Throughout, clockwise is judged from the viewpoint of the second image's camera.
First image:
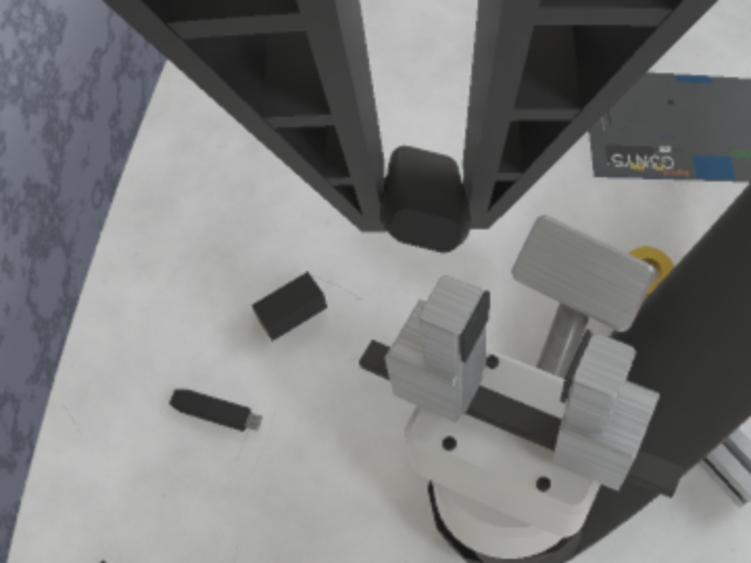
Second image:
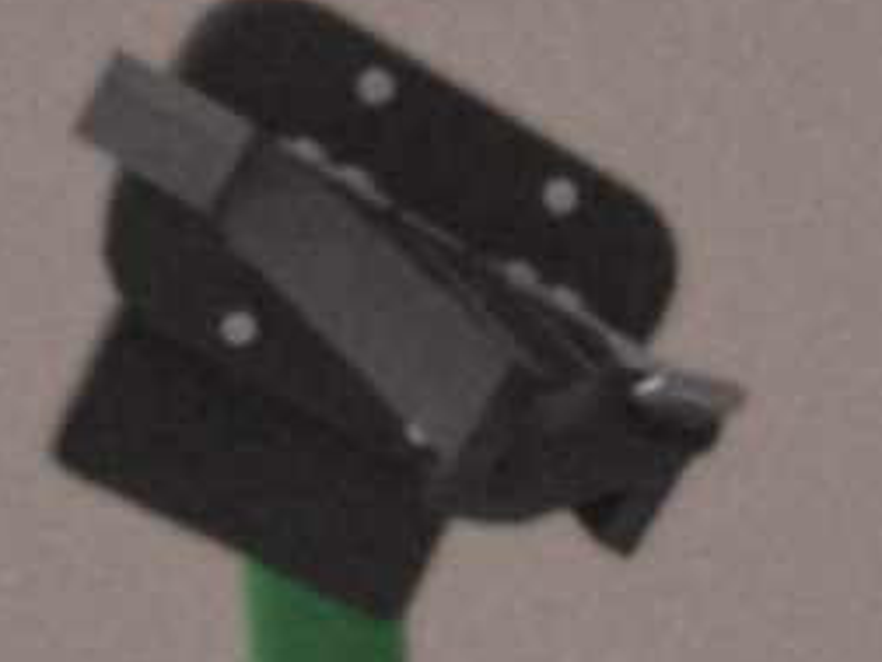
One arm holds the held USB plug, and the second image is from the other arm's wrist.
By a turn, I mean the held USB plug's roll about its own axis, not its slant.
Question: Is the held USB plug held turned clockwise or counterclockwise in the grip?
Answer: counterclockwise
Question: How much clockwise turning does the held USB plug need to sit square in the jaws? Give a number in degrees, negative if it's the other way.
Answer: 16
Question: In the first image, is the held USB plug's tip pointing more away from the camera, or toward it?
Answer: away
